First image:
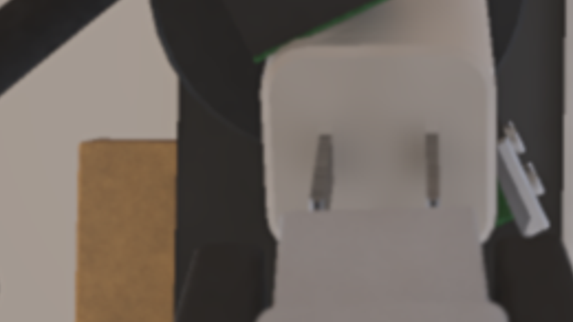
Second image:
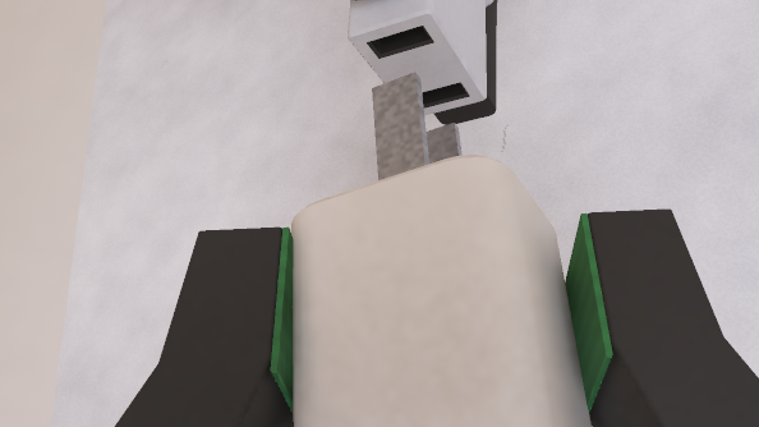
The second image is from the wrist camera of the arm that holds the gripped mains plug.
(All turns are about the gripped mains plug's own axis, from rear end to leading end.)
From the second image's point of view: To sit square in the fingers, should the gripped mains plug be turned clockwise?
Yes
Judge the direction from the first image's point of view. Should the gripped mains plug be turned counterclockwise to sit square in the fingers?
Yes
